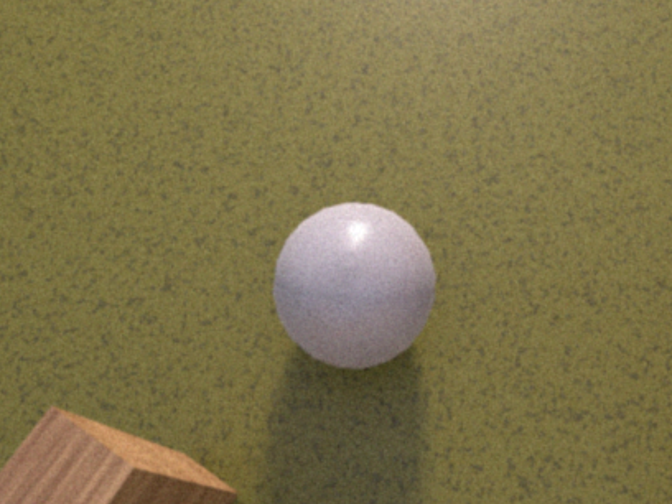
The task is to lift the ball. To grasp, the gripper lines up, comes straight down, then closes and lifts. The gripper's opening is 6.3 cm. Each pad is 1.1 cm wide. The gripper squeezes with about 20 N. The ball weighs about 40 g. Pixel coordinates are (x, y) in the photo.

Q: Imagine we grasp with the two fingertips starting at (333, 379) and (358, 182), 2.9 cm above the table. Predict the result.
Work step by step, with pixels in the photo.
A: Way in: clear.
The fingers overlap it by 2.1 cm from their tips.
Width at the pads: 4.9 cm
Once gripped, the pads press on it about 10° from head-on.
Weight: about 40 g
Center of mass: (354, 284), 0.2 cm horizontally from the middle of where it's gripped
The pads can hold that.
Answer: It's held firmly, and lifts cleanly.
